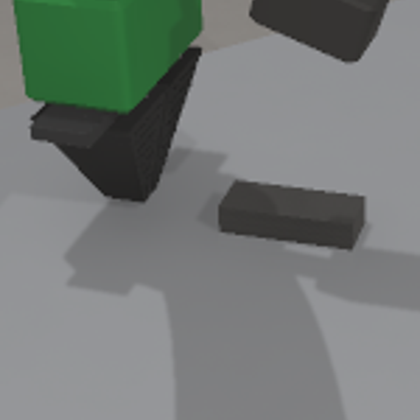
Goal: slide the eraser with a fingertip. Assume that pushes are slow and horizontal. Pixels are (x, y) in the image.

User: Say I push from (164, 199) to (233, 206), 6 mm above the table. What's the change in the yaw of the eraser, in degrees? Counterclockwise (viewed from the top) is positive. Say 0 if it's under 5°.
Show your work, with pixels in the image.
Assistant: In the image, it goes mostly right.
The center of mass is at (292, 214).
The push's line passes through the center of mass.
Pushing right, through the center of mass, slides it with almost no turn.
Answer: 0
